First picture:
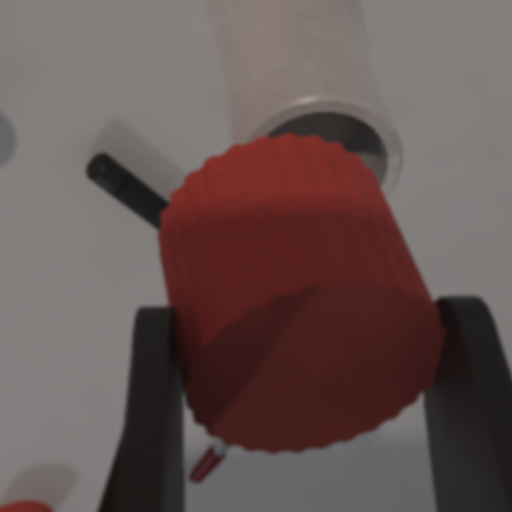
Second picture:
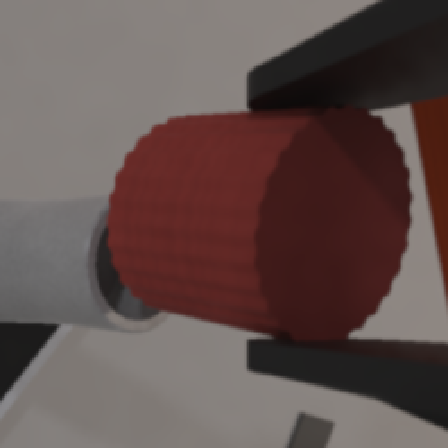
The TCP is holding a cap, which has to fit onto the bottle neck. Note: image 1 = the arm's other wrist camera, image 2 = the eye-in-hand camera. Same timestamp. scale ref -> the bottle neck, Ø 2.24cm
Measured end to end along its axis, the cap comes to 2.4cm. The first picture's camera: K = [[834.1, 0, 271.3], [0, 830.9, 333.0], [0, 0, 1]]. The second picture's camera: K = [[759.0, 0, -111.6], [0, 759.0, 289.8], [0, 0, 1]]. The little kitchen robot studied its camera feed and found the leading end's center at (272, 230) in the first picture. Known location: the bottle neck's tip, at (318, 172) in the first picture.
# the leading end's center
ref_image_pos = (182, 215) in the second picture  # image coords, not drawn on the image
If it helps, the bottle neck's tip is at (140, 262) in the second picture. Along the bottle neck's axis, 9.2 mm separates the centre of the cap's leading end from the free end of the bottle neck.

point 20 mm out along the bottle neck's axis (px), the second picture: (251, 264)
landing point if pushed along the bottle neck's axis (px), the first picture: (265, 183)
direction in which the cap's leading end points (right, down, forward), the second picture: [-0.43, -0.15, 0.89]
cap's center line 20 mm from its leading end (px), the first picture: (310, 352)
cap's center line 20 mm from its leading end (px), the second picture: (310, 226)
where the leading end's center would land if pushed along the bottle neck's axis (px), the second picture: (135, 218)
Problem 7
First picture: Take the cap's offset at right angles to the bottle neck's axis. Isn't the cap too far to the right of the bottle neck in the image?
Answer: No
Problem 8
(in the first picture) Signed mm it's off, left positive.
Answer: 7 mm
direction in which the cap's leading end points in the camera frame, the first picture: [-0.21, -0.74, 0.64]
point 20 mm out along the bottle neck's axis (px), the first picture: (341, 280)
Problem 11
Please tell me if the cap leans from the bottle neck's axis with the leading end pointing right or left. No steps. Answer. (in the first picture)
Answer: left
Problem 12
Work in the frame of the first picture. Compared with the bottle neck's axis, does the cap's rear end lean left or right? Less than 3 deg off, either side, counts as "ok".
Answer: right
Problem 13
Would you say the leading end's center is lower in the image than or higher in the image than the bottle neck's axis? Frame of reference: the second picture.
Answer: higher
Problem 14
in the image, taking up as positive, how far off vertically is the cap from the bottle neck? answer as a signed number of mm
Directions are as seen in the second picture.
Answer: +7 mm
